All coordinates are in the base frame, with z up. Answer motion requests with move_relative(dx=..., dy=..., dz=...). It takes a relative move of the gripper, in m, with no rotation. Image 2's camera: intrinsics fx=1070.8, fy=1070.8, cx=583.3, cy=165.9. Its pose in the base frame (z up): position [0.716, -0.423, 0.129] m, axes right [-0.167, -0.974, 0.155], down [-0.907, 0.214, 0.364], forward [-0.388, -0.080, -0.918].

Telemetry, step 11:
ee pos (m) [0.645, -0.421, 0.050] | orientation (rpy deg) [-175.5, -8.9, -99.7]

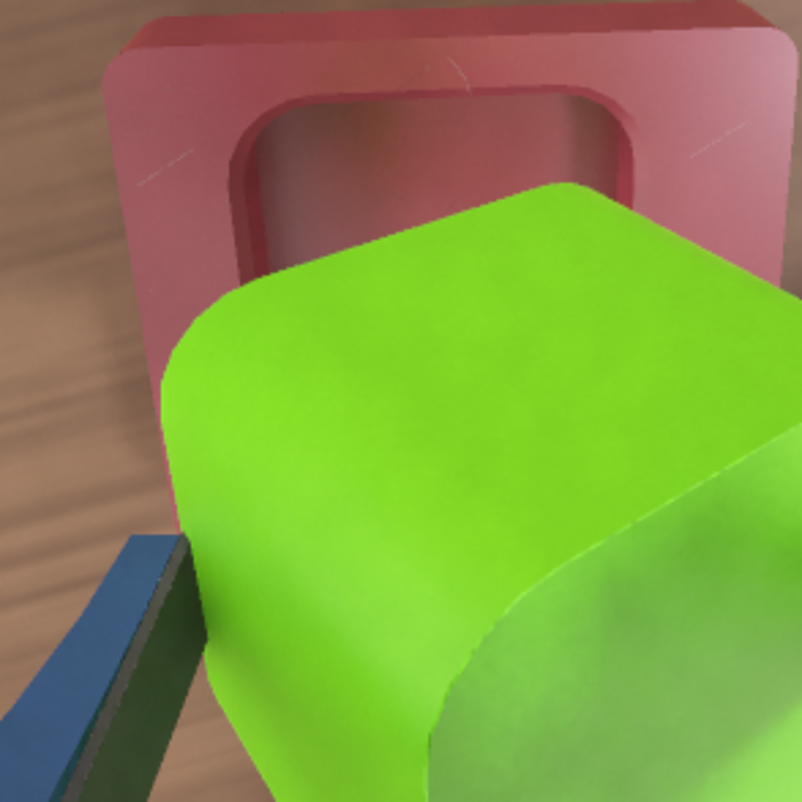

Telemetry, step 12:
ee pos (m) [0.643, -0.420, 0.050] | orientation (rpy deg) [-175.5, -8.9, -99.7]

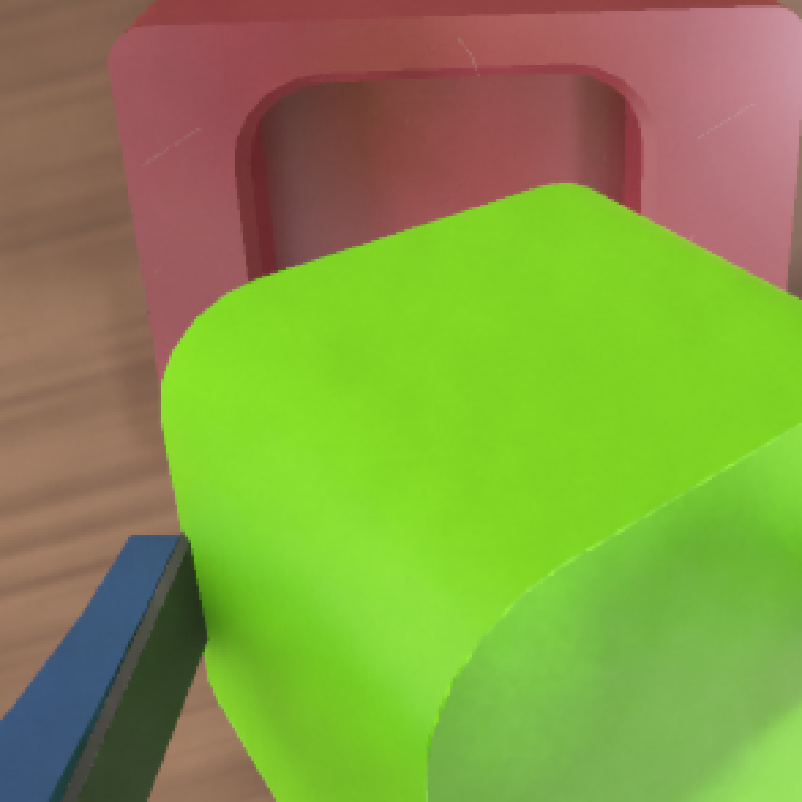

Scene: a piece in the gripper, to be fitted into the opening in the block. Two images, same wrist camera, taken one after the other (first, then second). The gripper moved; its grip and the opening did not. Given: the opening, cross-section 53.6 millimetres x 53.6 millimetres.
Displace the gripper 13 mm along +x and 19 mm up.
move_relative(dx=0.013, dy=0.000, dz=0.019)
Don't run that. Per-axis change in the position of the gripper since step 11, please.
[-0.002, 0.001, 0.000]
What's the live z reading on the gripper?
0.050 m
